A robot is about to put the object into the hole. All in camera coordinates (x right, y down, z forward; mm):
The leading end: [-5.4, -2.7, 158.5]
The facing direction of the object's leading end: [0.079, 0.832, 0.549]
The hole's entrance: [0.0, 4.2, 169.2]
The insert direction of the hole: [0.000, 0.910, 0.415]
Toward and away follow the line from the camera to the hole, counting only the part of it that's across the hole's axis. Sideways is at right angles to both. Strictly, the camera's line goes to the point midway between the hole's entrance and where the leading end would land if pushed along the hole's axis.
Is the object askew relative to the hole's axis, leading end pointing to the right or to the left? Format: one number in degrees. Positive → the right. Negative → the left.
4.7
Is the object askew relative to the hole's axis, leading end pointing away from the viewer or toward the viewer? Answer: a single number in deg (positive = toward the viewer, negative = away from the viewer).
-8.8
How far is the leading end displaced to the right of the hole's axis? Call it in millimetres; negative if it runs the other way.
-5.5
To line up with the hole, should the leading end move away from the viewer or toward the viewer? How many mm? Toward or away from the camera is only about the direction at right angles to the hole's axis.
away, 6.8 mm
